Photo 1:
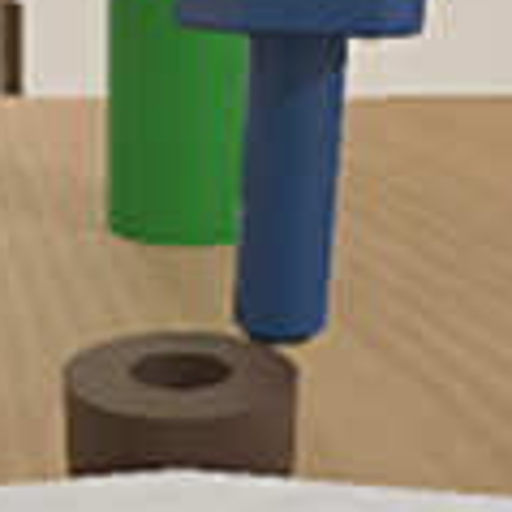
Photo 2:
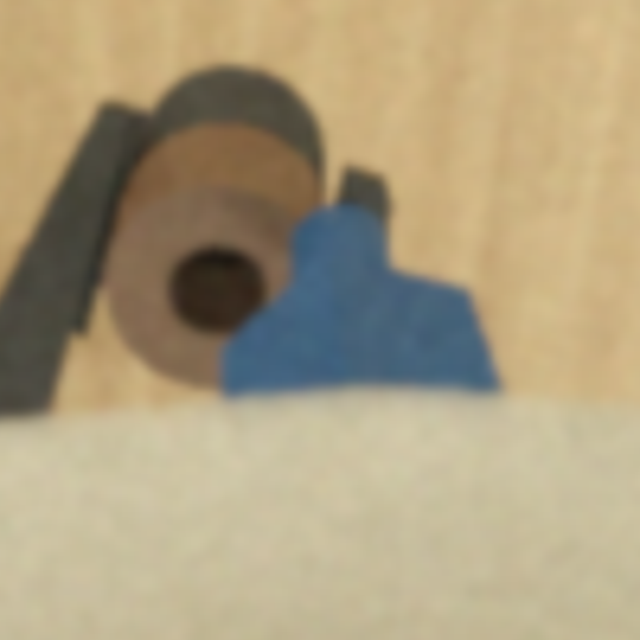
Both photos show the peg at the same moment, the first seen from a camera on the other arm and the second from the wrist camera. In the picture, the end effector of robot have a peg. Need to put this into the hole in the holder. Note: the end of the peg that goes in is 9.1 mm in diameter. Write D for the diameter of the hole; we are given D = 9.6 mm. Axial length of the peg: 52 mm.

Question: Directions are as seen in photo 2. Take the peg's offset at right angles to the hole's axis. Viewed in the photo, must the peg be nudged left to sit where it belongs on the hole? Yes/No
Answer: Yes

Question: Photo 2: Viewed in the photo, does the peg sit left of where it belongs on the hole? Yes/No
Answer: No

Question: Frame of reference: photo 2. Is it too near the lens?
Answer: Yes

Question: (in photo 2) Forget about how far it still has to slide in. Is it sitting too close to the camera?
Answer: Yes

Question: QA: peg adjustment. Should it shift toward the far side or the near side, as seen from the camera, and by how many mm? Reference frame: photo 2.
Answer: Far side, 5.5 mm

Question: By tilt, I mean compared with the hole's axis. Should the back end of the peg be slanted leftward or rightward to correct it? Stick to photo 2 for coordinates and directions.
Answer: It should be slanted leftward.
